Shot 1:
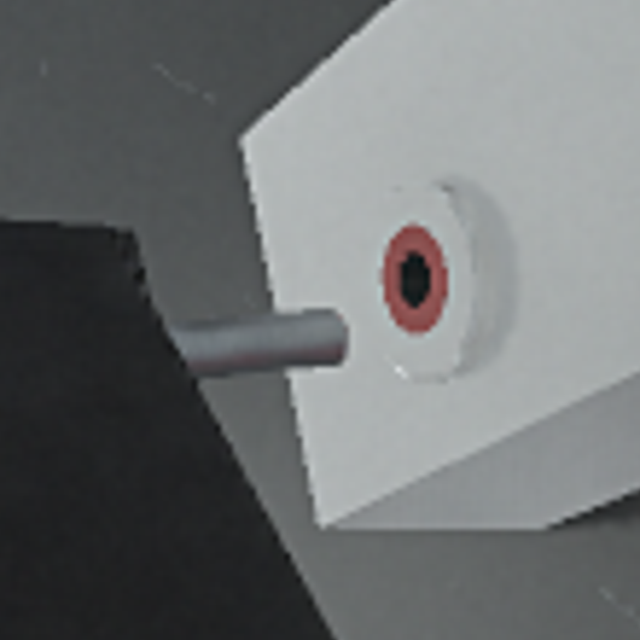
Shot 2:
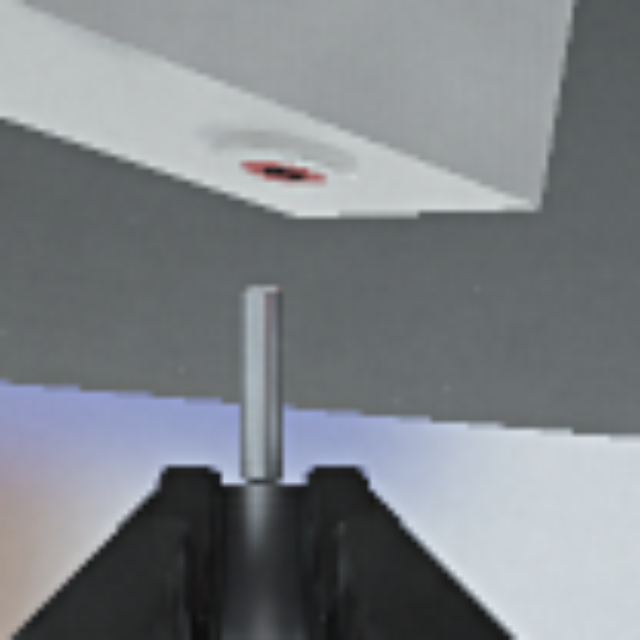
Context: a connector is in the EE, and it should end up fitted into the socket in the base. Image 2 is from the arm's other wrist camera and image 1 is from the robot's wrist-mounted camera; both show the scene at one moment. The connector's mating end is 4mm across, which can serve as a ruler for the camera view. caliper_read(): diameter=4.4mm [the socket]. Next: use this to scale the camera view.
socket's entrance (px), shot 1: (414,279)
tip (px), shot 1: (340,335)
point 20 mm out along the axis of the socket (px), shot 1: (193,263)
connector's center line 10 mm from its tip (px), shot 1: (212,348)
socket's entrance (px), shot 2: (283,173)
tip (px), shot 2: (263,287)
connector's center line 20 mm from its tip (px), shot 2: (263,505)
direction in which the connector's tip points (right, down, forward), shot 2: [0.00, -1.00, -0.02]
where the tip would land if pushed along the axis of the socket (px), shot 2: (285,151)
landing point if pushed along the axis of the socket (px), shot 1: (486,343)
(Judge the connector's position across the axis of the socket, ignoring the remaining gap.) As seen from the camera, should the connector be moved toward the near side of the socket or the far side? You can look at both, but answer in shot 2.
far
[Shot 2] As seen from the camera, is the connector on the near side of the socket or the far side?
near
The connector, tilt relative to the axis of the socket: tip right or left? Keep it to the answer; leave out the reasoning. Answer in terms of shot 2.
left
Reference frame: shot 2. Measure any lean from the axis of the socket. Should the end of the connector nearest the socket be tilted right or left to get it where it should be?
right
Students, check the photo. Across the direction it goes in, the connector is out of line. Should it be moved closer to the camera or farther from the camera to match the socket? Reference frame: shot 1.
Farther
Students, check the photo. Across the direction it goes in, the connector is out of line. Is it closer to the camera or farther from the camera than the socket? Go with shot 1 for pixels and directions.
Closer
